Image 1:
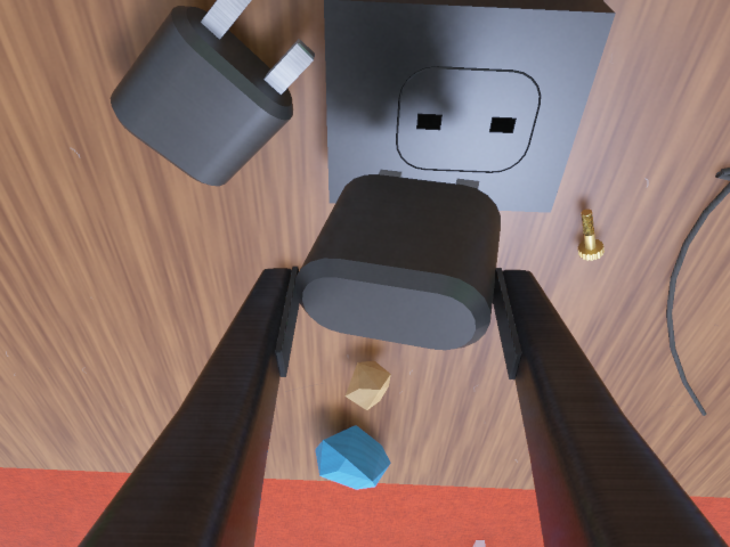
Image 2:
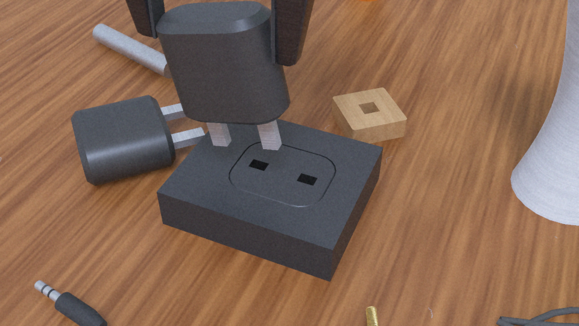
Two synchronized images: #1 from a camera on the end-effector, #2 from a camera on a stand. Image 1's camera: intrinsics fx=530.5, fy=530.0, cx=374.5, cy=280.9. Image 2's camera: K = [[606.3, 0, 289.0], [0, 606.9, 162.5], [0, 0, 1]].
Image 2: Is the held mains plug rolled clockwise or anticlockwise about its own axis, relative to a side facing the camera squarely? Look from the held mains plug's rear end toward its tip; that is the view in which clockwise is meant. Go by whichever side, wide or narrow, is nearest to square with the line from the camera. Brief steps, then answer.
Across its tip, its midline runs from (216, 143) to (280, 148)
Square to the camera, that would run from (212, 155) to (282, 136)
So it's rolled about 33° clockwise
Answer: clockwise
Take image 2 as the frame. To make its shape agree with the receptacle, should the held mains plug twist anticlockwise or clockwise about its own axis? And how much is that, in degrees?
3 degrees clockwise
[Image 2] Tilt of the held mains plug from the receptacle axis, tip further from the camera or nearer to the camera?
nearer
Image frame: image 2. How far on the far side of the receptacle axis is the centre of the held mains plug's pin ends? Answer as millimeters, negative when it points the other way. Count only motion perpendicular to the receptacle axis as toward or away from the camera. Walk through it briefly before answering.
Image 2: tip at (247, 145), receptacle at (282, 172)
Image 1: tip at (429, 180), receptacle at (465, 123)
Let g be the gap along the axis, d the offset away from image 2's camera, and s the offset to the right in image 2
s ≈ -13.9 mm
In image 2 it looks 10.4 mm out along the axis: 0.74 g + 0.68 d + 0.03 s = 10.4
In image 1 it looks 12.4 mm out along the axis: 0.47 g - 0.88 d - 0.09 s = 12.4
Solving: g = 17.6 mm, d = -3.3 mm
Answer: -3.3
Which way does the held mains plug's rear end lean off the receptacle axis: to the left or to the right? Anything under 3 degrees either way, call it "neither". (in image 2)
left
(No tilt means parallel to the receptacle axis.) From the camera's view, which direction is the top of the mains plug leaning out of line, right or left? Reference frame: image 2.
Left
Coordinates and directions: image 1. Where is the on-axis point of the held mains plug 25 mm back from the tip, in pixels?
(413, 230)
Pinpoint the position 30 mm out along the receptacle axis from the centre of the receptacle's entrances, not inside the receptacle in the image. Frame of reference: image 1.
(478, 178)
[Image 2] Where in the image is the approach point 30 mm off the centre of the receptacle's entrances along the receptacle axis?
(282, 114)
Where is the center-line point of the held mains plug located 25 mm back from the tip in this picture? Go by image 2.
(231, 90)
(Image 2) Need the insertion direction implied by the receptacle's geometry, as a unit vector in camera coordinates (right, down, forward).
[0.00, 0.75, 0.67]
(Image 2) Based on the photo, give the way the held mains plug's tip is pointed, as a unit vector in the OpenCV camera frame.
[0.19, 0.80, 0.57]
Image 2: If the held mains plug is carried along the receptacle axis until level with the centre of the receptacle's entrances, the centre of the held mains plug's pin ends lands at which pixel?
(249, 178)
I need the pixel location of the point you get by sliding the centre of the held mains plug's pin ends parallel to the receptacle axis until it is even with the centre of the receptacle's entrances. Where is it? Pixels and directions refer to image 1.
(426, 149)
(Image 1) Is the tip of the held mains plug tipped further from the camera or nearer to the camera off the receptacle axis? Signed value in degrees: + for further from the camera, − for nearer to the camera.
4
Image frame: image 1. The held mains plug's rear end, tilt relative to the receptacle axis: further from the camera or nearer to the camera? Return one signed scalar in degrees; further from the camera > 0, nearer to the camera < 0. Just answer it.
-4
